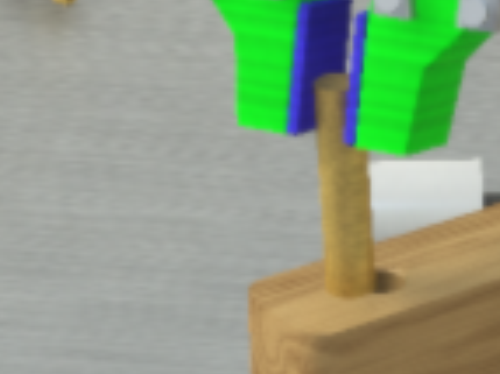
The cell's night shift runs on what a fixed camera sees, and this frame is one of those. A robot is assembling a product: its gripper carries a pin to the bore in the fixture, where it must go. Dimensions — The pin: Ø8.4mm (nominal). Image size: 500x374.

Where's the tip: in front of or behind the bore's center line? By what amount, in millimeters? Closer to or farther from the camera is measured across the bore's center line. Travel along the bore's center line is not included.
in front, 3.4 mm
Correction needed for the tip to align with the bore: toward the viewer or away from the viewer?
away
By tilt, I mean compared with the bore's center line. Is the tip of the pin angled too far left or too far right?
Too far right
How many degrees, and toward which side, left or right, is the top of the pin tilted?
1.7 degrees, left
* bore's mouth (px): (378, 279)
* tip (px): (351, 287)
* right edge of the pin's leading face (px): (376, 286)
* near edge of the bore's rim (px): (378, 292)
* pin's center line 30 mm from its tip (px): (341, 122)
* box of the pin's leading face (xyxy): [326, 277, 376, 298]
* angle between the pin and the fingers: 14.4°
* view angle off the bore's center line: 63.5°
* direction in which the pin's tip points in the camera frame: [0.06, 0.94, 0.35]
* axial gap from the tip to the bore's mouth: 0.3 mm
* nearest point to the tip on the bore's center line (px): (378, 278)
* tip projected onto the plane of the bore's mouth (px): (351, 289)
